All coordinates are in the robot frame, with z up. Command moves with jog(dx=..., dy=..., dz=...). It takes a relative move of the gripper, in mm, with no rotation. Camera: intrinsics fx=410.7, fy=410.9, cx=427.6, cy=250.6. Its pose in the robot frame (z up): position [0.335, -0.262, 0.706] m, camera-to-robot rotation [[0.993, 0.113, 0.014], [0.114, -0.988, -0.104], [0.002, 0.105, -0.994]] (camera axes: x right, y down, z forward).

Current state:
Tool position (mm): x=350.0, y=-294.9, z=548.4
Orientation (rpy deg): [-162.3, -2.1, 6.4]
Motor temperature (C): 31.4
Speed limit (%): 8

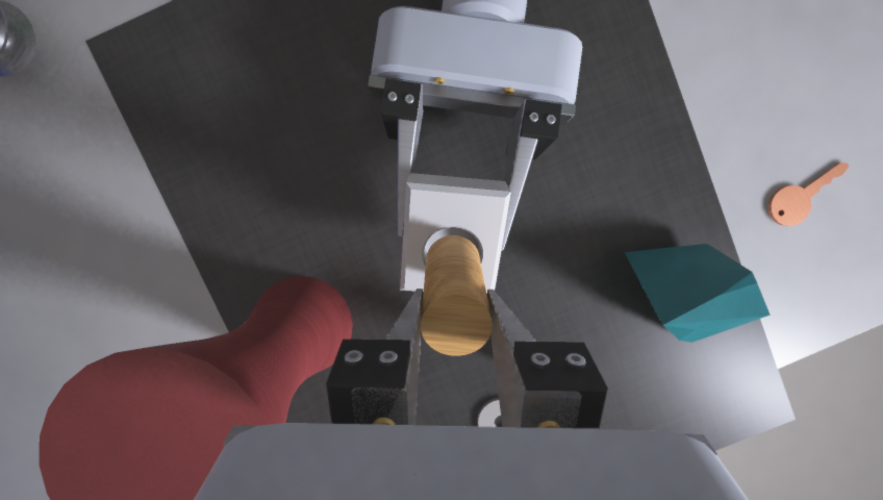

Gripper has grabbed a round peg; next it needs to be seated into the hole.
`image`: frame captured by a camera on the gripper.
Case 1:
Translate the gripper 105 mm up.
jog(dx=0.0, dy=0.0, dz=105.0)

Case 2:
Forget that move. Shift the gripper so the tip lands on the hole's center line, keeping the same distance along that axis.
jog(dx=0.0, dy=0.0, dz=0.0)
